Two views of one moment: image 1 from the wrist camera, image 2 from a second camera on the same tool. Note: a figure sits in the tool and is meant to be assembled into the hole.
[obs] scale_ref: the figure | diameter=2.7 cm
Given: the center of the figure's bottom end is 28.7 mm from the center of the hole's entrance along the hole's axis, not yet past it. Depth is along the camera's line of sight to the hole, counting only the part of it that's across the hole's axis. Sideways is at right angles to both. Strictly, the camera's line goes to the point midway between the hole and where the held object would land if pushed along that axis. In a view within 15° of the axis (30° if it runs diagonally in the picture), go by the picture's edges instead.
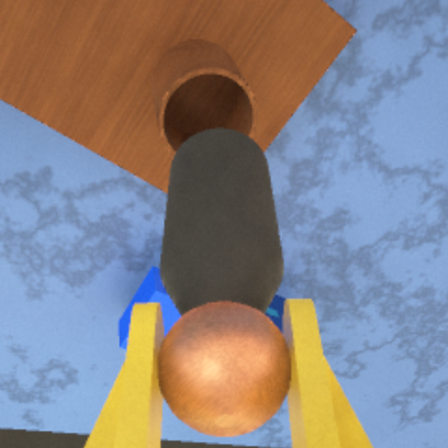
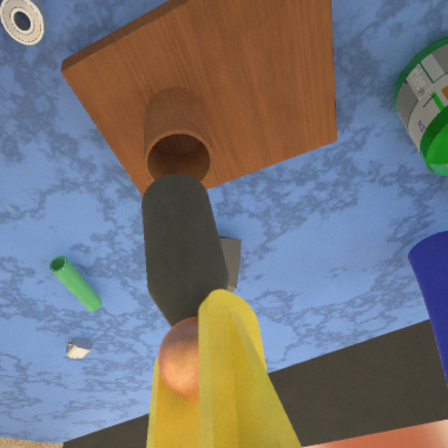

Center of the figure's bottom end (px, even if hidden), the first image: (219, 175)
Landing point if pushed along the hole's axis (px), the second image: (172, 157)
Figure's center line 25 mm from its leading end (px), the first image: (220, 224)
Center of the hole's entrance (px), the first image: (208, 121)
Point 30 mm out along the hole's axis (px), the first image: (224, 163)
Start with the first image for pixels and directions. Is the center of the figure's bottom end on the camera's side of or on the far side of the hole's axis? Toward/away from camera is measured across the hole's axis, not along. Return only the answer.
Far side
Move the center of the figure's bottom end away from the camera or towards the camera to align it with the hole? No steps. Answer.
Towards
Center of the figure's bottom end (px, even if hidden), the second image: (175, 205)
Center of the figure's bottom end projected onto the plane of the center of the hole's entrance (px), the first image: (204, 134)
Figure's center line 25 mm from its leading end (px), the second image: (182, 246)
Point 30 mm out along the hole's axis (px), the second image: (182, 213)
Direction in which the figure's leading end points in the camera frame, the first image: [0.01, -0.68, 0.74]
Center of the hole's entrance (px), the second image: (178, 163)
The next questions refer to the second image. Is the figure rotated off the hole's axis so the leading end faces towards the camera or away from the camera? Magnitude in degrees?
8° away
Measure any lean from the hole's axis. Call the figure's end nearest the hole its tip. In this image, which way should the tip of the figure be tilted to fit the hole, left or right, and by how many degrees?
Right, 3 degrees
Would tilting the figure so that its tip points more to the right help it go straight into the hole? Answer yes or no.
yes
